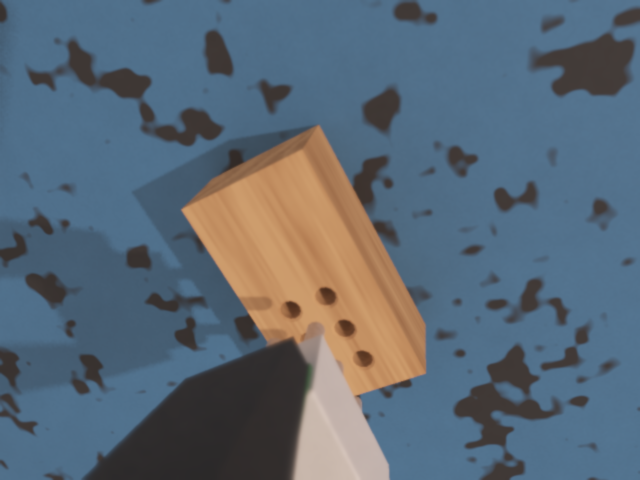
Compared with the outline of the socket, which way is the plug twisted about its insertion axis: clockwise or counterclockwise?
It's twisted clockwise.
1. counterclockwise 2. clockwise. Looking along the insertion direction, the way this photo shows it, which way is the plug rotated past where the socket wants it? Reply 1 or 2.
2
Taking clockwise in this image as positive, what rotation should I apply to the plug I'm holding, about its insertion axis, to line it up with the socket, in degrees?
-2.4°
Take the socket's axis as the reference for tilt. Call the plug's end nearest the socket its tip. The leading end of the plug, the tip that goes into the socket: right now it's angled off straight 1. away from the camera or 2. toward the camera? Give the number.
1
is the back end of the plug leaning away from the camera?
no
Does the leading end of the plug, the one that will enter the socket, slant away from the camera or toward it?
away
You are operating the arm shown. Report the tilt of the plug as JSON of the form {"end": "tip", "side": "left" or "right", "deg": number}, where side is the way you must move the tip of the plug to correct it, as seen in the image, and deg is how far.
{"end": "tip", "side": "right", "deg": 2.6}
